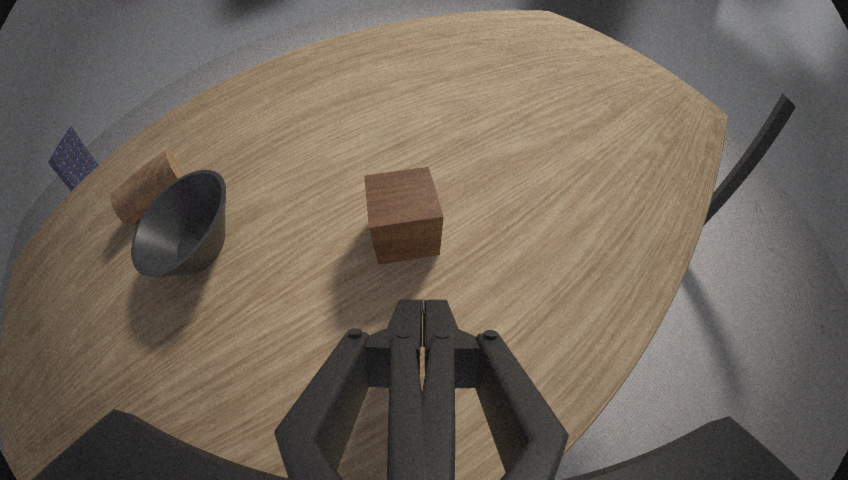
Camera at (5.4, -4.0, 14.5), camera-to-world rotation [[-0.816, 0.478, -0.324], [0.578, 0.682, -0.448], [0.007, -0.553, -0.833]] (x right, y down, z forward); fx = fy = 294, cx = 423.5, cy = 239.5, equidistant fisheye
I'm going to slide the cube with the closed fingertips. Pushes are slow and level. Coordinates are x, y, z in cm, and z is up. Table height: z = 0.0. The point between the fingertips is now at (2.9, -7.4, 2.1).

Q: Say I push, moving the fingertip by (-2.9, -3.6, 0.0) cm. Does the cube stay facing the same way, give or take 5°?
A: No

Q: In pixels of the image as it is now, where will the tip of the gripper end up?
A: (427, 229)

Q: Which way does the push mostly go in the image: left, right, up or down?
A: up

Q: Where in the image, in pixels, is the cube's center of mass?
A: (402, 216)

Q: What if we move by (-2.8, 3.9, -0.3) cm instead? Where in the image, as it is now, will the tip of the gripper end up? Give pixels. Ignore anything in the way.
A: (524, 347)

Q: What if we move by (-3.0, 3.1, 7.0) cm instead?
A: (598, 246)

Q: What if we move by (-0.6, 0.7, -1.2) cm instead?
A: (441, 327)

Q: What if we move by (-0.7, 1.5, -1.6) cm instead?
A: (453, 342)
